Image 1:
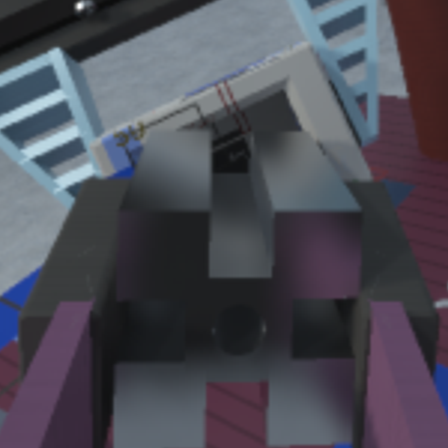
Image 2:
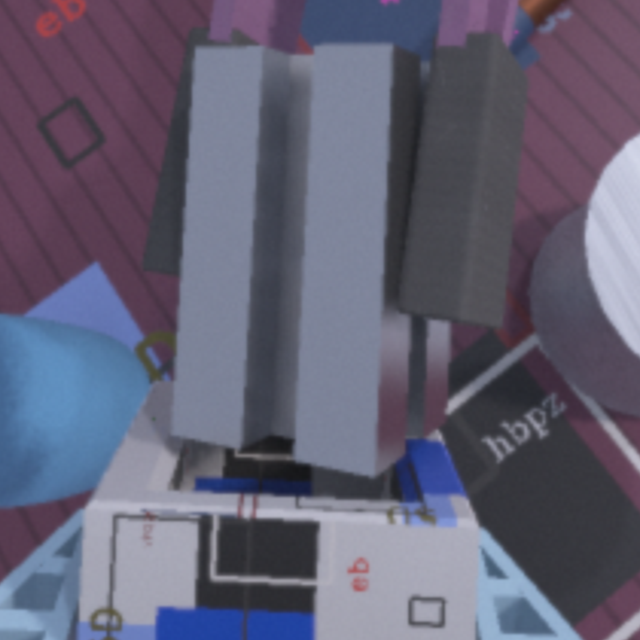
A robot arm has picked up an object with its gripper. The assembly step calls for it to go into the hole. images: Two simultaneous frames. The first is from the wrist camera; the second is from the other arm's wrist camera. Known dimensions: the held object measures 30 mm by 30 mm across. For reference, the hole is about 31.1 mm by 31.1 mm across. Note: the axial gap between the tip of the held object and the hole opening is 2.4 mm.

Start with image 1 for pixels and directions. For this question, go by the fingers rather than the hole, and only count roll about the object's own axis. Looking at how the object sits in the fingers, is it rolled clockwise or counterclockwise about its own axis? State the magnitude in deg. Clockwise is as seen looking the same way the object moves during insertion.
0°
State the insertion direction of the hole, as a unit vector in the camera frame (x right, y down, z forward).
[-0.08, 0.01, 1.00]
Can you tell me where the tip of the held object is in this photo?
[228, 207]
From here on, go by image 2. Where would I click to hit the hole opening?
[288, 443]
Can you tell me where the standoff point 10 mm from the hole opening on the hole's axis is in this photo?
[291, 374]
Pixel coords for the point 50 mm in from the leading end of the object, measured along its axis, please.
[332, 85]
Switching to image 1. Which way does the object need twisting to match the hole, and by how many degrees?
Counterclockwise, 26°
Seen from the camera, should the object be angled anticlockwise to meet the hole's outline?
Yes
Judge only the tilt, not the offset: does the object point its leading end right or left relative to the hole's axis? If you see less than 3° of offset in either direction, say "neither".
neither
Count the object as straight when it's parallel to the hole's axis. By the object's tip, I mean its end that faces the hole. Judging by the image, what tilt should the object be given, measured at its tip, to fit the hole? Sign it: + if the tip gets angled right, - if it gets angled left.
2°
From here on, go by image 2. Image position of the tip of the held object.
[316, 427]
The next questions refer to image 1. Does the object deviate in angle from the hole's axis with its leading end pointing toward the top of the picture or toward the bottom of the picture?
up
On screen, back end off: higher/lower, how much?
Lower, 4°
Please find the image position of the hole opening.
[246, 195]
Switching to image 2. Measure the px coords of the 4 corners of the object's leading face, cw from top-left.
[171, 434], [273, 391], [446, 421], [374, 477]
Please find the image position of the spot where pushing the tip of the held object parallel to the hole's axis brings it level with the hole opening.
[315, 444]
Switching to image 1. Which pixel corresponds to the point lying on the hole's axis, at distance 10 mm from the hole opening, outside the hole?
[247, 206]
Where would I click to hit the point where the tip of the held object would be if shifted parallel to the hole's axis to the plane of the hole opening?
[228, 205]
